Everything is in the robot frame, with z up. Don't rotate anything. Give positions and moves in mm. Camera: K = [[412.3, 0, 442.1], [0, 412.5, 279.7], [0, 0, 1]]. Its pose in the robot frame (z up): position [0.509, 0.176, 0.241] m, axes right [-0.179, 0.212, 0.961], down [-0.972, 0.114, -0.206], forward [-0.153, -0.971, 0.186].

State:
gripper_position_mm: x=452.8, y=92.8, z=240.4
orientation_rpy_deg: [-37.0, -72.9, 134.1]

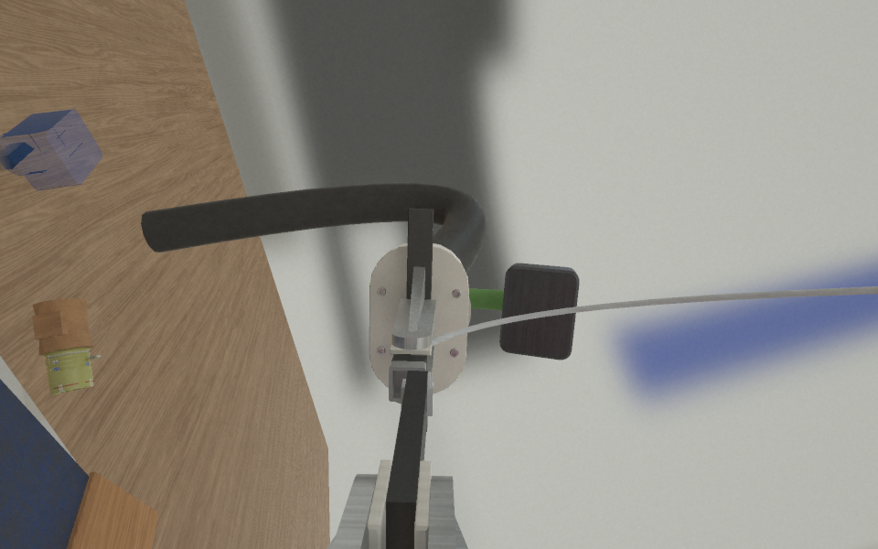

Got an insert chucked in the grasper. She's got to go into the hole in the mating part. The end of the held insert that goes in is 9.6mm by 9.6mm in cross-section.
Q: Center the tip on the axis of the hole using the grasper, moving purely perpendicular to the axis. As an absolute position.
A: x=449.8, y=91.7, z=235.3
